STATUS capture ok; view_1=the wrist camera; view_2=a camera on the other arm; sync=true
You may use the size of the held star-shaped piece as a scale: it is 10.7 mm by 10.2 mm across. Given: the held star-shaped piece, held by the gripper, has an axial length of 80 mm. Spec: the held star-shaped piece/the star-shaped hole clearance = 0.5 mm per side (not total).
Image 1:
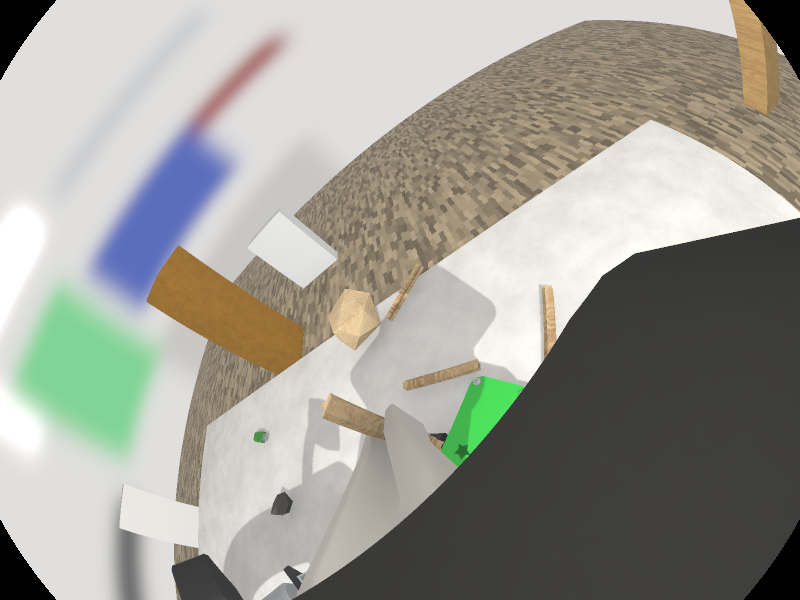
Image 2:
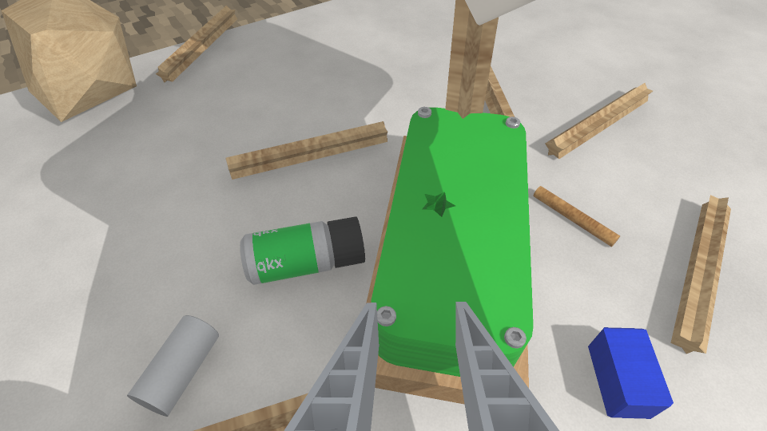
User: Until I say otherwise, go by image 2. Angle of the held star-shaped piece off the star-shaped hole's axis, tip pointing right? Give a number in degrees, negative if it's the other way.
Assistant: 3
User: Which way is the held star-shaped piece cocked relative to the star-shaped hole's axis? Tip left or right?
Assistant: Right
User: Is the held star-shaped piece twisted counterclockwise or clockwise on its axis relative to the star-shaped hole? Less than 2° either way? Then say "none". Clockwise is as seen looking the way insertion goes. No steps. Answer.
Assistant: Clockwise
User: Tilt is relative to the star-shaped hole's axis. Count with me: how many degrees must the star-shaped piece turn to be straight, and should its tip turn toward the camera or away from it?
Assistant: 3 degrees, away from the camera.
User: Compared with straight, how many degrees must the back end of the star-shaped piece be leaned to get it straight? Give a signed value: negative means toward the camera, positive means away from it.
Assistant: -3°
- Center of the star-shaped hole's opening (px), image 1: (462, 451)
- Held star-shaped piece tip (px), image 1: (436, 446)
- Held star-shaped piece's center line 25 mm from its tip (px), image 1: (411, 438)
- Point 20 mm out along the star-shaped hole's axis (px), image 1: (449, 448)
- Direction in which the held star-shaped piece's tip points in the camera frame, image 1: [0.61, 0.55, 0.58]
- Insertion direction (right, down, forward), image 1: [0.60, 0.50, 0.62]
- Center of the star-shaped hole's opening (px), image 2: (437, 203)
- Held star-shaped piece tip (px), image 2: (464, 108)
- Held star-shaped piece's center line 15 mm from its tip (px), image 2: (470, 60)
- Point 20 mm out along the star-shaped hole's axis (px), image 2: (444, 162)
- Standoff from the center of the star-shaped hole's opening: 41.8 mm
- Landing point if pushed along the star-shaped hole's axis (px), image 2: (446, 203)
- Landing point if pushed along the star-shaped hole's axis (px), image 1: (466, 452)
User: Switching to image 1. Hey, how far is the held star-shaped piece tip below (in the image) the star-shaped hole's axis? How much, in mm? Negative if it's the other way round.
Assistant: 0.3
